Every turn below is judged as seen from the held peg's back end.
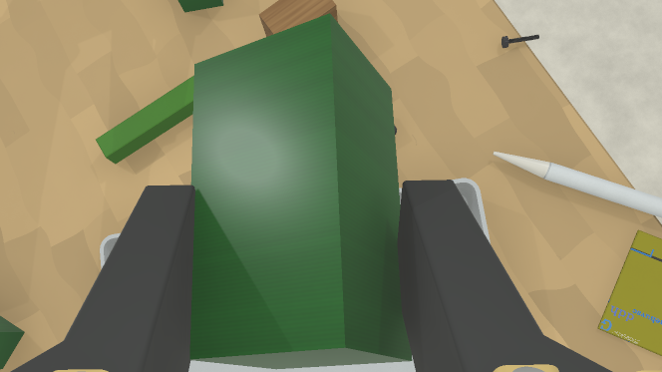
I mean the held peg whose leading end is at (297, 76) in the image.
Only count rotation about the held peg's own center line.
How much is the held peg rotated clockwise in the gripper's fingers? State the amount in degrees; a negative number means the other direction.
-29
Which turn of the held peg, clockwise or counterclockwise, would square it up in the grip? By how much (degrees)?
29 degrees clockwise
